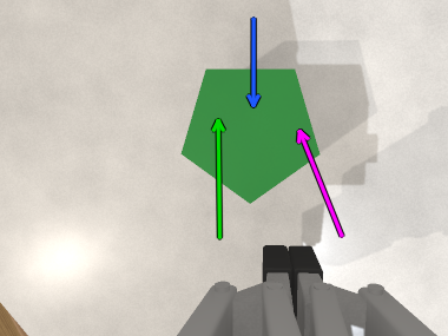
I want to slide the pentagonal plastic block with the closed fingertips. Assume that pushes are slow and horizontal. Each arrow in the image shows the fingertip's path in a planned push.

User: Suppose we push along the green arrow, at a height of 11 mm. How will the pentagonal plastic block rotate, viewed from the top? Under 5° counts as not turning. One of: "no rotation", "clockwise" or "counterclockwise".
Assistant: clockwise
